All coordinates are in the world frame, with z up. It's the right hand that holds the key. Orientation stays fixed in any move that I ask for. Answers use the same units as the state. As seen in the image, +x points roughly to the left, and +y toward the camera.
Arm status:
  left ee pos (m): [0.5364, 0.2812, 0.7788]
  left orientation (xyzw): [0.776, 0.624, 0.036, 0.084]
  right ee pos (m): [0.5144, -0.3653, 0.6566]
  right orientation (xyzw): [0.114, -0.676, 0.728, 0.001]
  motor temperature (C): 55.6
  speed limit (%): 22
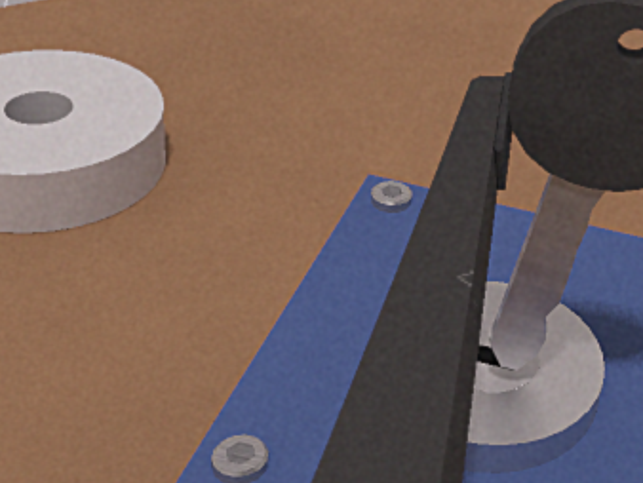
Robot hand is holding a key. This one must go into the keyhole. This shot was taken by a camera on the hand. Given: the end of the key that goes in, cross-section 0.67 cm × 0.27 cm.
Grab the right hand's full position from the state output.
[0.5144, -0.3653, 0.6566]

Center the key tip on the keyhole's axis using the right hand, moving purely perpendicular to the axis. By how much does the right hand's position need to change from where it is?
[0.0029, -0.0027, 0.0000]
